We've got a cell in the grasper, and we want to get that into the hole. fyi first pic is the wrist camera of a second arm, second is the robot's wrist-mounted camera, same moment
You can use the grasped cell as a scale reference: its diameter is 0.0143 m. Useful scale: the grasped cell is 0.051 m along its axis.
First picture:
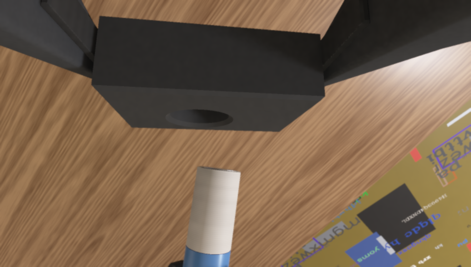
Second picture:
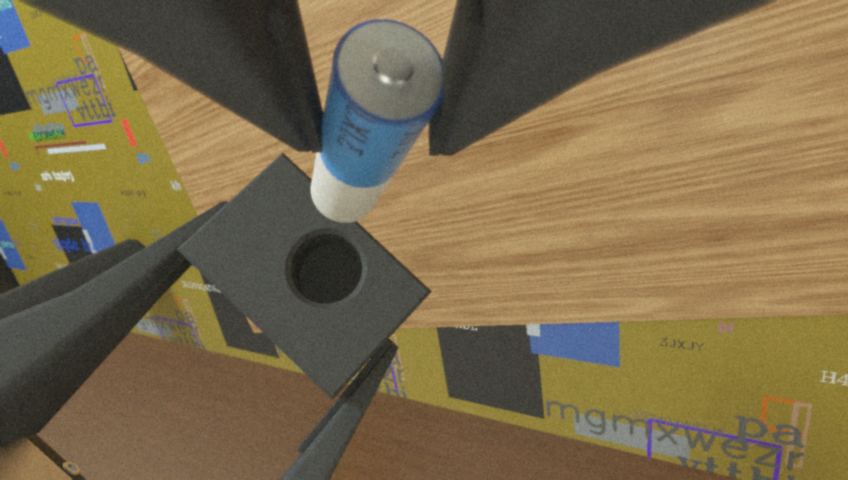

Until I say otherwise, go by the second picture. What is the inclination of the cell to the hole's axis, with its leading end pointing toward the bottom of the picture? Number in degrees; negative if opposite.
+1
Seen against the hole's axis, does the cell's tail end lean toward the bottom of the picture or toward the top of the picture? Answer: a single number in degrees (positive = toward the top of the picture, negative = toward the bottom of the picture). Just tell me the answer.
+1
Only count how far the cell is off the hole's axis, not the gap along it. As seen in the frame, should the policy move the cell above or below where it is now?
Below
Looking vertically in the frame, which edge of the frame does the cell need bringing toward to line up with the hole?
The bottom edge
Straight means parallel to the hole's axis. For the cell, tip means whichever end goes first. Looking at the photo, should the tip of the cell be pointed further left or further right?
It should be pointed further right.
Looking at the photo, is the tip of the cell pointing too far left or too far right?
It's pointing too far left.
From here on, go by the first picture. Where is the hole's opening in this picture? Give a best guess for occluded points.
(199, 119)
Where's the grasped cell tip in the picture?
(219, 168)
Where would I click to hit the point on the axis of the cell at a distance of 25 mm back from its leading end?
(208, 247)
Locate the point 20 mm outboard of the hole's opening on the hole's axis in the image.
(197, 191)
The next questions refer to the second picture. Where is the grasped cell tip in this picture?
(344, 191)
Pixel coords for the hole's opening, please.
(326, 267)
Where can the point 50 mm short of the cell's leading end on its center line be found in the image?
(391, 69)
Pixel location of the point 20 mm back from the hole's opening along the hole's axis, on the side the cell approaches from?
(316, 253)
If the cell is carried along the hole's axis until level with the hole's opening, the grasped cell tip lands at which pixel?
(347, 206)
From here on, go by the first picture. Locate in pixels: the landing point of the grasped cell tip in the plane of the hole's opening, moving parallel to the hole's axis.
(219, 131)
